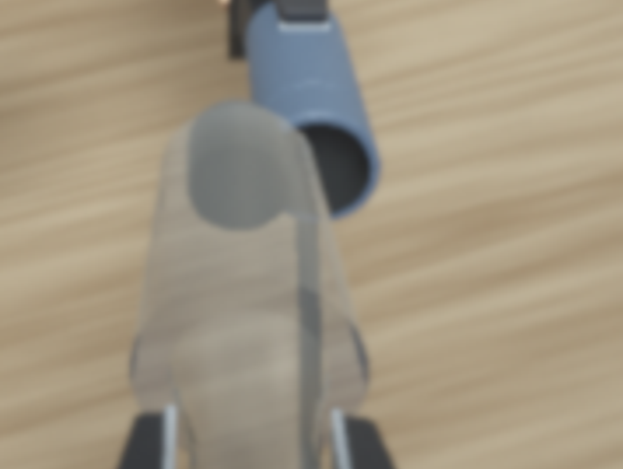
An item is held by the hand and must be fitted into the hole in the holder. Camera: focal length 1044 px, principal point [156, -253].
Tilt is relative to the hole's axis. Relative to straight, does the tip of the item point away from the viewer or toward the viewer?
toward
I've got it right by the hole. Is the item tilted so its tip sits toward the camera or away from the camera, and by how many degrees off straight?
Tip toward the camera, 5°
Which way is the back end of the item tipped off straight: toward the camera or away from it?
The back end is tipped away from the camera.
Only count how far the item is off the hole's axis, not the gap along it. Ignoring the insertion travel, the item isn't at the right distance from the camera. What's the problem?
It's too close to the camera.
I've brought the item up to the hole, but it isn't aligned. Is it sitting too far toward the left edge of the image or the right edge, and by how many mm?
The left edge, 10.1 mm
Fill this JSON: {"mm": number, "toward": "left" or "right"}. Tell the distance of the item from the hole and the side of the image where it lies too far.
{"mm": 10.1, "toward": "left"}
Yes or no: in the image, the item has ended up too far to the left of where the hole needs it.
Yes
